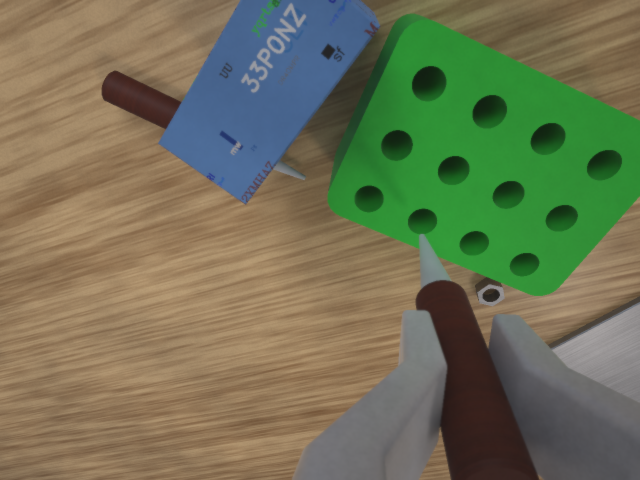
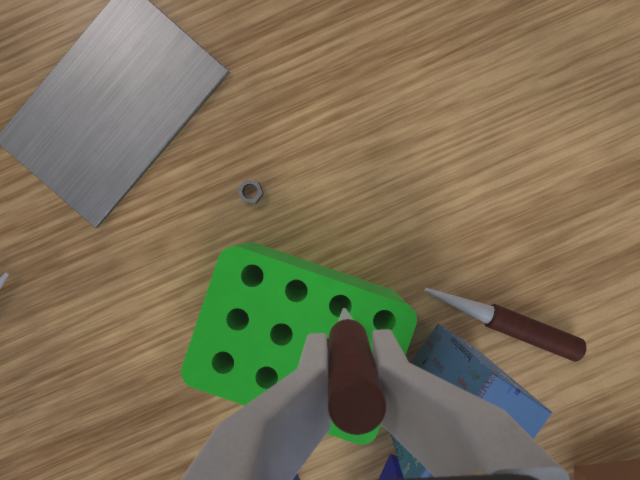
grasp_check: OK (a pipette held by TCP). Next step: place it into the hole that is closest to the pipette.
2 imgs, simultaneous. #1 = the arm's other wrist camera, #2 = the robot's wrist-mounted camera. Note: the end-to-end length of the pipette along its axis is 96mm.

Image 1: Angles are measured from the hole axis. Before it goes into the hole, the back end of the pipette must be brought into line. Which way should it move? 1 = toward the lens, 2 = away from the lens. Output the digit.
2
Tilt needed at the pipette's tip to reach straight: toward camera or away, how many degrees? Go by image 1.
Toward, 2.3°
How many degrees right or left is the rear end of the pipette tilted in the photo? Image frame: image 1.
1.6° right.
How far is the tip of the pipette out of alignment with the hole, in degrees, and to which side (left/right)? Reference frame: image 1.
1.6 degrees, left
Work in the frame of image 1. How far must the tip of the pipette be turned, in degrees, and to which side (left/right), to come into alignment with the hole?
1.6 degrees, right
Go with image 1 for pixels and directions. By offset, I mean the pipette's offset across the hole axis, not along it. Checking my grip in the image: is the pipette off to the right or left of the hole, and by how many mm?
Left, 1.4 mm
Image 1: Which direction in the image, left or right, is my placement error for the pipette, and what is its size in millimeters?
Left, 1.4 mm
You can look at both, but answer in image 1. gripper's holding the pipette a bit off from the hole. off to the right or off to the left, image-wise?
to the left
